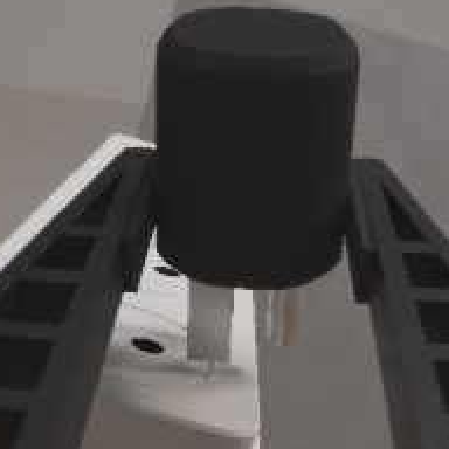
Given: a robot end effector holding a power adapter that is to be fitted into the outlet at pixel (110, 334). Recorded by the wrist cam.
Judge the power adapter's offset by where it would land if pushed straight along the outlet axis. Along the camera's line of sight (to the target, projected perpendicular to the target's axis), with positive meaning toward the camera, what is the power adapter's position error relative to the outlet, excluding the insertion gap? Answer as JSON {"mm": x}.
{"mm": -4}
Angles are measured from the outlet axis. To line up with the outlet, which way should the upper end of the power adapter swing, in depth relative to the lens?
Away from the lens
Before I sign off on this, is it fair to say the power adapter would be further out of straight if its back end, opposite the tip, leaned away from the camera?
No
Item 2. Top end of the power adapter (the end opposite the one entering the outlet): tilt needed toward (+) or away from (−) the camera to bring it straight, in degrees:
-13.7°
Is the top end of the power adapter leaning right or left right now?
Left
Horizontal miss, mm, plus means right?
20 mm
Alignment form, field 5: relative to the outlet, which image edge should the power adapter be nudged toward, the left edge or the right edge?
Left edge
